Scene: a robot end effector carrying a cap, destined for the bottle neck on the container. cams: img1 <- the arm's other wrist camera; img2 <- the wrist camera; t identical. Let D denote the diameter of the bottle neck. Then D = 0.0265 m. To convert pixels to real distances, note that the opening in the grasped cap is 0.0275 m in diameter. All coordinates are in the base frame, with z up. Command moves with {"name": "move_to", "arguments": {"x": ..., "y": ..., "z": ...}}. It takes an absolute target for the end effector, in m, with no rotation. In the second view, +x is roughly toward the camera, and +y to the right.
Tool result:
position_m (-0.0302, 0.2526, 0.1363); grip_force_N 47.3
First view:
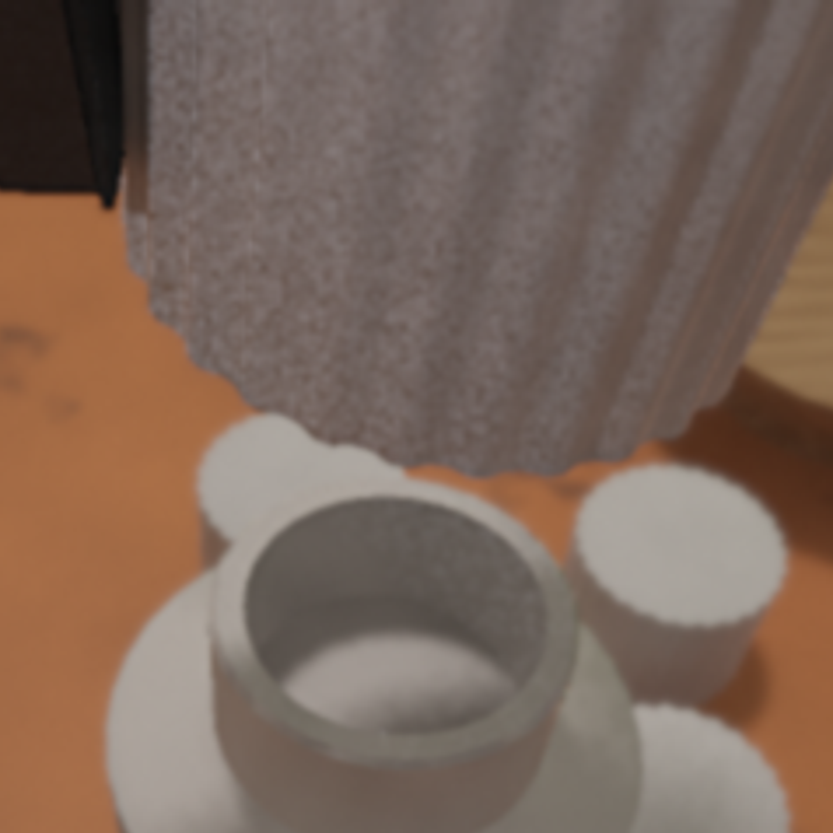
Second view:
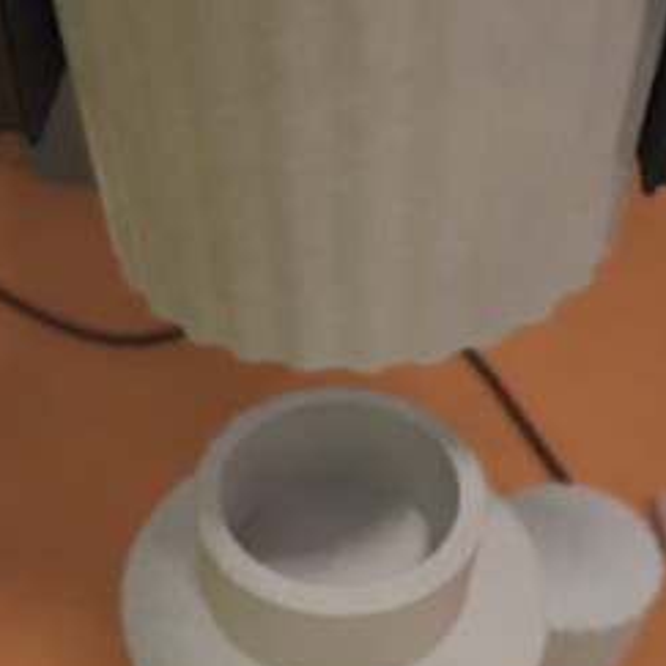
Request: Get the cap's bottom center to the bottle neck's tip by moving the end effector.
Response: {"name": "move_to", "arguments": {"x": -0.0303, "y": 0.2523, "z": 0.1073}}
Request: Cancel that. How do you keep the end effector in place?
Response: {"name": "move_to", "arguments": {"x": -0.0302, "y": 0.2526, "z": 0.1363}}
